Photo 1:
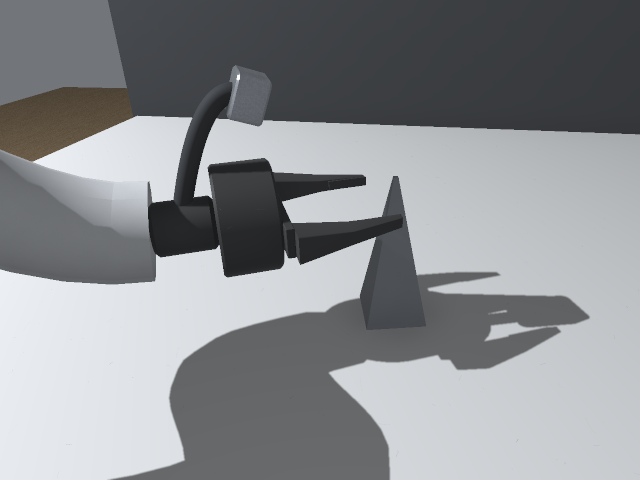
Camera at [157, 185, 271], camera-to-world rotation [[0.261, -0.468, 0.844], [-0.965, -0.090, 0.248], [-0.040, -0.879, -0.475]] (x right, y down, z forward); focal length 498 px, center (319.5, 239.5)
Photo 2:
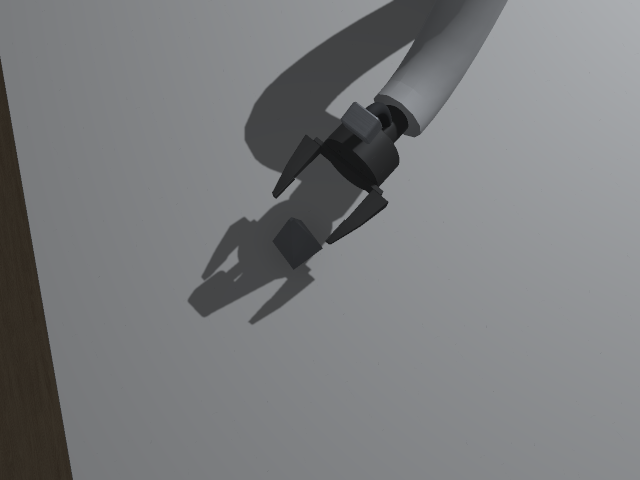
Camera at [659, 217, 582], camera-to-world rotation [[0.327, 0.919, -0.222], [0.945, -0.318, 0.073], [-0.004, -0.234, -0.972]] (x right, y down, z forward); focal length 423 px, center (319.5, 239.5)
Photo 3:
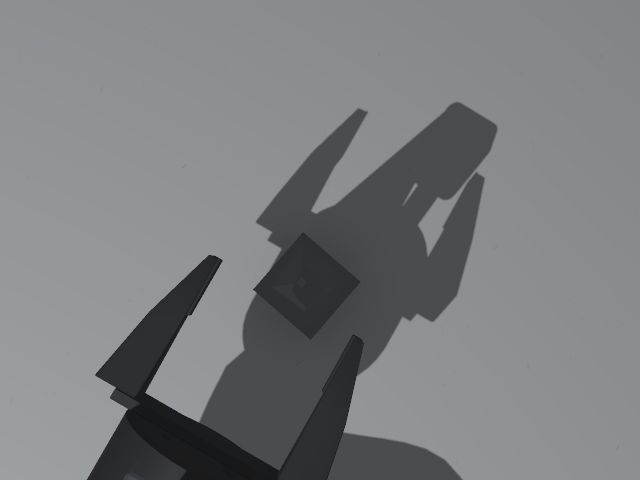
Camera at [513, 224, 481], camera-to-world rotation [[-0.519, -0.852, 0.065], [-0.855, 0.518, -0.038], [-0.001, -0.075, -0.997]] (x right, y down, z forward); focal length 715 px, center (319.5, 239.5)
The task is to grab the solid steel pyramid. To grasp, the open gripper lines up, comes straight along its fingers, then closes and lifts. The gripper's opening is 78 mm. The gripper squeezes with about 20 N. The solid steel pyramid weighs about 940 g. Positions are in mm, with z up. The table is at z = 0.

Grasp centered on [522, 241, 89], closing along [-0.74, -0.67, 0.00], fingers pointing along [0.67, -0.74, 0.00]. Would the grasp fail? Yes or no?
Yes

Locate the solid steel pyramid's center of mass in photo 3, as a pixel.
[305, 285]
